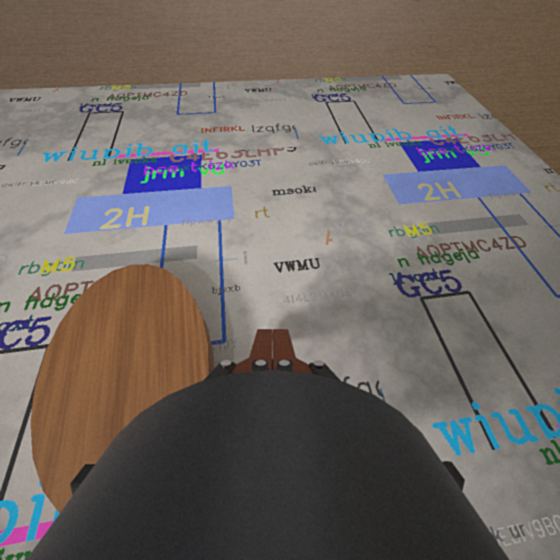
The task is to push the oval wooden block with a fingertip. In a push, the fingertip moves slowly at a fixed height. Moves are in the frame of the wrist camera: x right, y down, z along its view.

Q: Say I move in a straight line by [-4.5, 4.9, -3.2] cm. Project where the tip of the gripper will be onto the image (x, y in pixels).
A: [177, 453]

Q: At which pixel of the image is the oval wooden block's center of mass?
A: [132, 368]

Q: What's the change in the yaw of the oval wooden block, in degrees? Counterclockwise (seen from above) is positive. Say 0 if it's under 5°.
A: -18
